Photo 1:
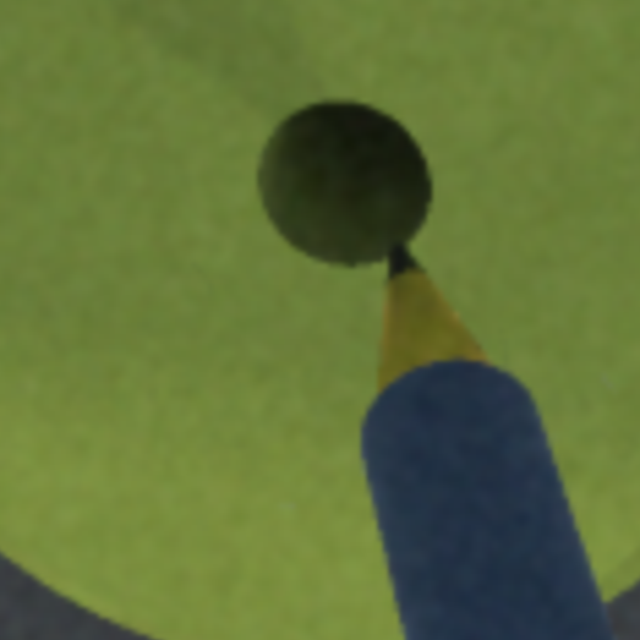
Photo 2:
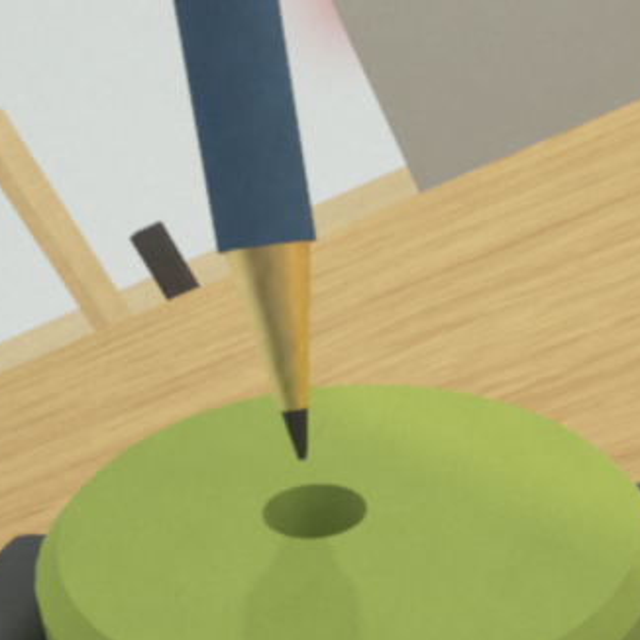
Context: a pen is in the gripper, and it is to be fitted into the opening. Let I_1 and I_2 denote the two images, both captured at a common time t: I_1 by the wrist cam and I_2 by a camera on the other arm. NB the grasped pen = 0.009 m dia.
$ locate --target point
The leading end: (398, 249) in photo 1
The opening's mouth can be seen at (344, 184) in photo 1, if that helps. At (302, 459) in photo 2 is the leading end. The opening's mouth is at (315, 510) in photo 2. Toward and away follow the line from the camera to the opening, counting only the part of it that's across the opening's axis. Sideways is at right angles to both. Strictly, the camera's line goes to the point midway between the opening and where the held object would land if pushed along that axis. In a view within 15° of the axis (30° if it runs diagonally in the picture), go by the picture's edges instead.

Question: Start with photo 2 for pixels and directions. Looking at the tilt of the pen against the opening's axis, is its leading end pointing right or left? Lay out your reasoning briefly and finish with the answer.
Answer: Leading end at (302, 459)
30 mm back along its center line: (248, 129)
If it were straight, that would be at (277, 130)
The difference has a component of 31.2 px left
At about 12.08 px/mm, that's 31.2 / 12.08 = 2.6 mm
Its tail end leans asin(2.6 / 30) = 5° that way, so its leading end points right
Answer: right
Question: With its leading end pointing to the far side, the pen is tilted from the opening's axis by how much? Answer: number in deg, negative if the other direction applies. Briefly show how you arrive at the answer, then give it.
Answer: If it were straight, the pen would be seen about 61° from end-on
It's seen about 80° from end-on
Its tail end leans 80 - 61 = 19° to the far side, so its leading end points to the near side
Answer: -19
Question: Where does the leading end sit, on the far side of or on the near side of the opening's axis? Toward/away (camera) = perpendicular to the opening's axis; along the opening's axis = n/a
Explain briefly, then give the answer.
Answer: Photo 2: leading end at (302, 459), opening at (315, 510)
Photo 1: leading end at (398, 249), opening at (344, 184)
Let g be the gap along the axis, d the offset away from photo 2's camera, and s the offset to the right in photo 2
s ≈ -0.8 mm
In photo 2 it looks 4.8 mm out along the axis: 0.85 g + 0.52 d = 4.8
In photo 1 it looks 4.3 mm across the axis (right is positive): 0.95 d - 0.31 s = 4.3
Solving: g = 3.0 mm, d = 4.3 mm
Answer: far side
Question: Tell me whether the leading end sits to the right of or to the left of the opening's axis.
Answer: left
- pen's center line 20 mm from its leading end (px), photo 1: (452, 440)
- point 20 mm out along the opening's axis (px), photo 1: (274, 299)
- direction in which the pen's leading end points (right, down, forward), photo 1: [-0.30, -0.54, 0.79]
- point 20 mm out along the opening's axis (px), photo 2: (300, 303)
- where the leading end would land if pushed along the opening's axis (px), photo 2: (304, 487)
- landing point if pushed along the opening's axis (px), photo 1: (406, 232)
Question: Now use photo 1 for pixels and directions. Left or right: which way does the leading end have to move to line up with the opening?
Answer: left
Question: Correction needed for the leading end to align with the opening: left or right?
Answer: left
